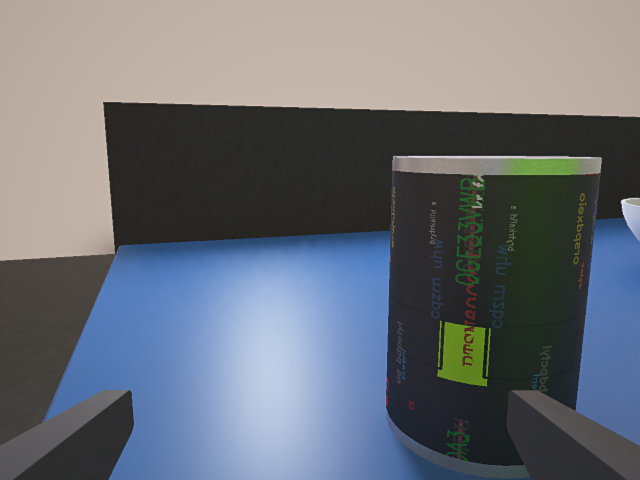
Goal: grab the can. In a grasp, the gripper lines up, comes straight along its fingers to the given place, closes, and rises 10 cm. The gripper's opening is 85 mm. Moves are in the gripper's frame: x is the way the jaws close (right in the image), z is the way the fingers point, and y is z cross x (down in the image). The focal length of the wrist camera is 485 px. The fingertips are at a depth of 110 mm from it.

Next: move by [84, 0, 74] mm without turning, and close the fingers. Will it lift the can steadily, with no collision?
No.

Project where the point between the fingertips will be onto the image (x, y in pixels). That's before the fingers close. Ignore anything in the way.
[544, 306]

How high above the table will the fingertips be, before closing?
55 mm
